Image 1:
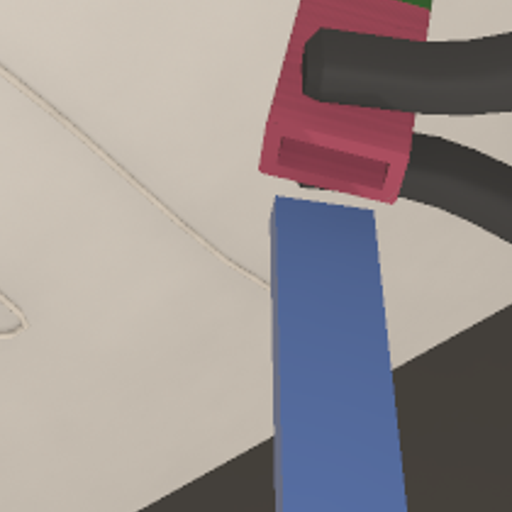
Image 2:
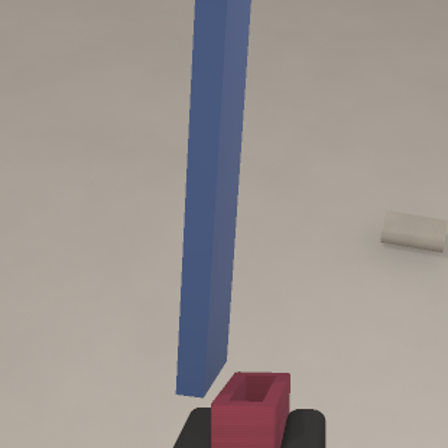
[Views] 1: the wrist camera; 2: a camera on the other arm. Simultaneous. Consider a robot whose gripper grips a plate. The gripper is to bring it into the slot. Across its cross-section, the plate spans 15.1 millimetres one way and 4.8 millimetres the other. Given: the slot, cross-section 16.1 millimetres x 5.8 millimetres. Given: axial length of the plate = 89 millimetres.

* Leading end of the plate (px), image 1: (322, 213)
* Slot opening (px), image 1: (333, 163)
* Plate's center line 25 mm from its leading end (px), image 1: (329, 332)
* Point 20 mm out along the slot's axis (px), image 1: (312, 261)
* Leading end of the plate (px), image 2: (202, 377)
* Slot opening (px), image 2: (253, 387)
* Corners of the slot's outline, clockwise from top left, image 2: (245, 375), (276, 376), (262, 401), (228, 400)
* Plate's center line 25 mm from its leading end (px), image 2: (210, 243)
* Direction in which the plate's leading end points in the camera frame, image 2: [-0.11, 0.96, 0.24]
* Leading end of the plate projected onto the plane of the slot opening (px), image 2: (202, 386)
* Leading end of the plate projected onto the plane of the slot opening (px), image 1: (323, 206)

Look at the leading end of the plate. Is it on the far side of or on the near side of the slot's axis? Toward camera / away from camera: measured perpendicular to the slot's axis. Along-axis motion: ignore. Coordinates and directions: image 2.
Far side

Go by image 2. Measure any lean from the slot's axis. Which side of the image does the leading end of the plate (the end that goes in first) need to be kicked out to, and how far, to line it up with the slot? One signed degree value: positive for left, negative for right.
-3°

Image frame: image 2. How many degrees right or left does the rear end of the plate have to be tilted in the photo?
3° left.

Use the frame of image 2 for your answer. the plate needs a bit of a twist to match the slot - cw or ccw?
ccw

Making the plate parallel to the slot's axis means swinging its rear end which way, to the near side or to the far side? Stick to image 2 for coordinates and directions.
Far side

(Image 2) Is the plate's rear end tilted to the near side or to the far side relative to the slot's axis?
Near side

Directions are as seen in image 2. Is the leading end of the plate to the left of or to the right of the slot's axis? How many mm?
9 mm left

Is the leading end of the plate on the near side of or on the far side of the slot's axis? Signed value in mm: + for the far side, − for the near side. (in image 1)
9

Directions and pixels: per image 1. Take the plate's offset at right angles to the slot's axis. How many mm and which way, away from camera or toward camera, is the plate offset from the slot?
9 mm away from the camera.
